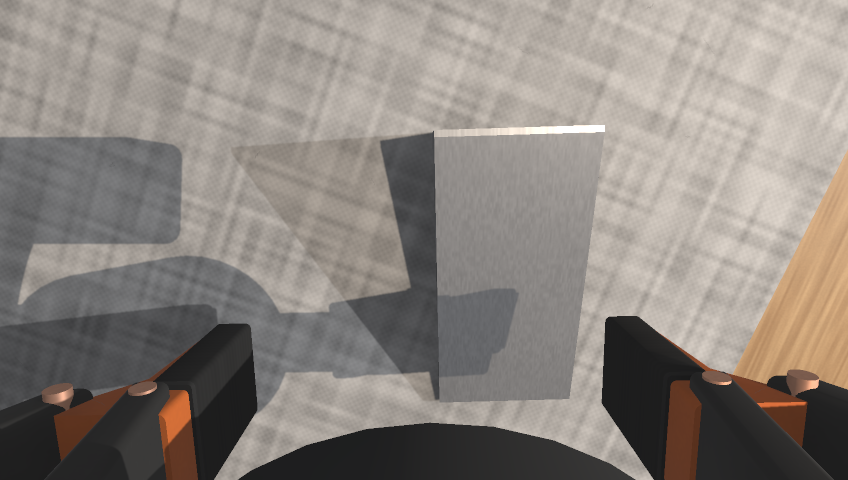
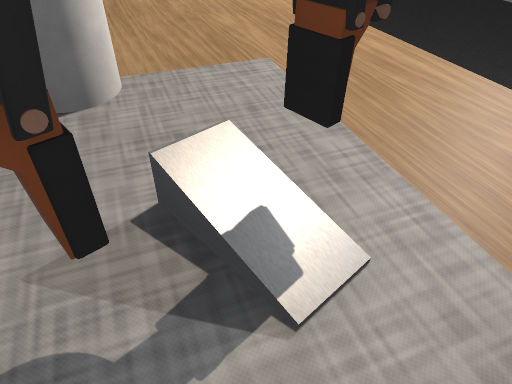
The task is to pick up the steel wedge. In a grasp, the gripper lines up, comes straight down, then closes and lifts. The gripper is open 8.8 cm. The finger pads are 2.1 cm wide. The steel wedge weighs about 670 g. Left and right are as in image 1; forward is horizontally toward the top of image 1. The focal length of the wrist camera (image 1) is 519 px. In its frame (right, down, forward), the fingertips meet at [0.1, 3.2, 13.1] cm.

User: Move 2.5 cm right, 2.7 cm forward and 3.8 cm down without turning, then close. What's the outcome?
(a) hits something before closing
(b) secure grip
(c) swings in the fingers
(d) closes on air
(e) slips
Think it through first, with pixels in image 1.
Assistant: Open fingertips: [368, 238] and [648, 232]
Their height above the table: 2.2 cm
Way in: clear.
The fingers overlap it by 0.4 cm from their tips.
Width at the pads: 4.8 cm
Once gripped, the pads press on it head-on.
Weight: about 670 g
Center of mass: [507, 238], 0.7 cm horizontally from the middle of where it's gripped
The pads can hold that.
Answer: b
